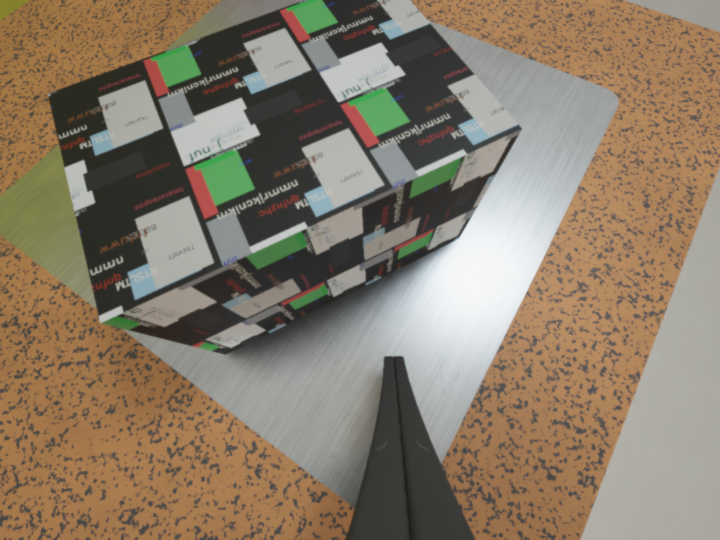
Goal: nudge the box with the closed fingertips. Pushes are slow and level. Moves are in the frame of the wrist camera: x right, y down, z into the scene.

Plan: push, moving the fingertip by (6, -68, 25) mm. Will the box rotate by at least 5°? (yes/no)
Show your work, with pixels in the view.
The push goes from (393, 363) to (400, 222).
In the view, it goes mostly up.
The center of mass is at (297, 181). Projected to the push's height, it's at (307, 211).
The push's line passes right of the center of mass.
Pushing up, right of the center of mass, turns it counterclockwise.
Answer: yes

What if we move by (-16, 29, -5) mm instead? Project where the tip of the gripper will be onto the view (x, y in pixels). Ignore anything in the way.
(358, 431)
